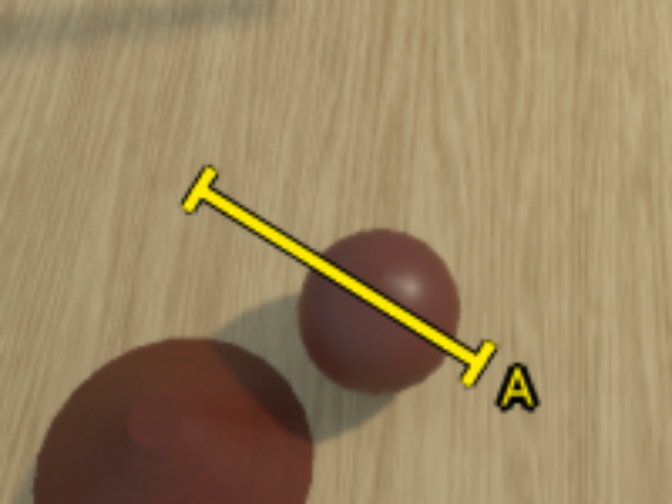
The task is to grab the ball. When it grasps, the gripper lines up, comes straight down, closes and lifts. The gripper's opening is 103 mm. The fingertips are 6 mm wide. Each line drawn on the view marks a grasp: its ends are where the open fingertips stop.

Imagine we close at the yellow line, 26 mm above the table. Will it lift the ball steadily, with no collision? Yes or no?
Yes
